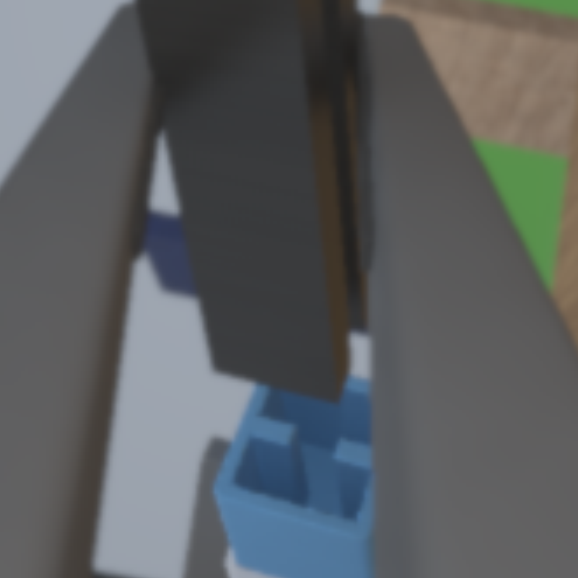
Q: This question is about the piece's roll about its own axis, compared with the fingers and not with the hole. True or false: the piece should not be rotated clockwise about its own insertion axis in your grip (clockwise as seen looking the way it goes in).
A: True
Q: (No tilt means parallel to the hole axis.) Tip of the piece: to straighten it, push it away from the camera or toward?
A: Away
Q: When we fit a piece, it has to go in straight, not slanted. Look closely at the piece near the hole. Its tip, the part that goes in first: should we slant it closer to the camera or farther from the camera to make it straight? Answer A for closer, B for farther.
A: B
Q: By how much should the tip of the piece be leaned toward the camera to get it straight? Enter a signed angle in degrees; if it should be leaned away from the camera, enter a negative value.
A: -3.0°
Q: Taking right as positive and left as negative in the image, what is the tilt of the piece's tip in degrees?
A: -1.6°
